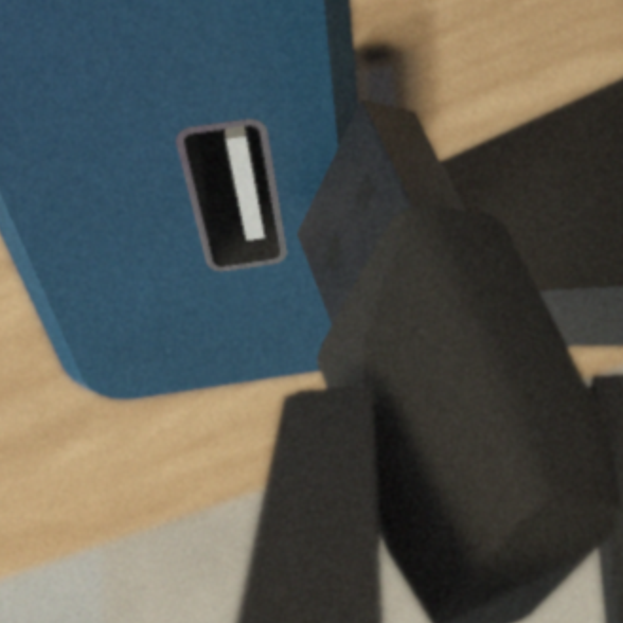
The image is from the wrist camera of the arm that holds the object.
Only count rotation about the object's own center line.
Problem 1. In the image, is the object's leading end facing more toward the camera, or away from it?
away
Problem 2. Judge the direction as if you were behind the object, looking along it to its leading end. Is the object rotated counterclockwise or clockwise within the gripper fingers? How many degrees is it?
clockwise, 28.8 degrees
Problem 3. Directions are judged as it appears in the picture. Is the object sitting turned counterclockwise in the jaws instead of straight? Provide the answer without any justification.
no
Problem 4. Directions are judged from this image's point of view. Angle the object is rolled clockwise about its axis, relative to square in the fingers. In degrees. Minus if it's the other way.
28.8
